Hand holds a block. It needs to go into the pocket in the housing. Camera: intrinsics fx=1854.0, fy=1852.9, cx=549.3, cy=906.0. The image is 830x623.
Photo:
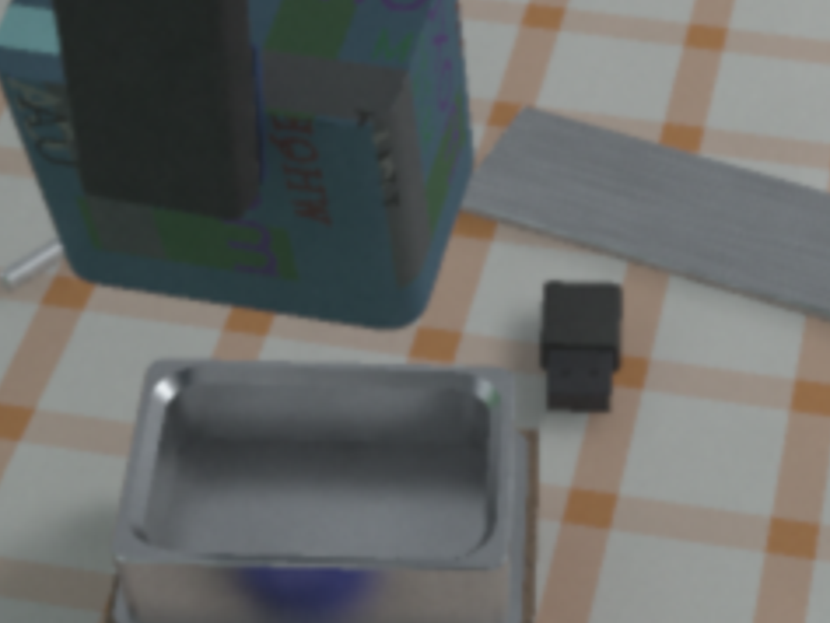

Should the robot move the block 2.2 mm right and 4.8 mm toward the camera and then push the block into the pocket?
No. Swing the block's back end 4° right and 8° away from the camera, pivoting on its bottom. Roll it 12° counterclockwise, as seen from its back end. Then make that move, and guide it straight in.
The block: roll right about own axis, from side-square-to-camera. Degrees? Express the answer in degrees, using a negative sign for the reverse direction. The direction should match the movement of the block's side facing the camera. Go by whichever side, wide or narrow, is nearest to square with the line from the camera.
-27
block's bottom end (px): [273, 209]
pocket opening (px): [319, 458]
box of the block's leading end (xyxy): [57, 89, 483, 338]
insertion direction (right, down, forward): [-0.01, 0.54, 0.84]
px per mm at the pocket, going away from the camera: 4.6
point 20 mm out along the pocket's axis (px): [307, 356]
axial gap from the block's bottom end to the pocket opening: 41.9 mm
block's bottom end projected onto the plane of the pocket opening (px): [303, 438]
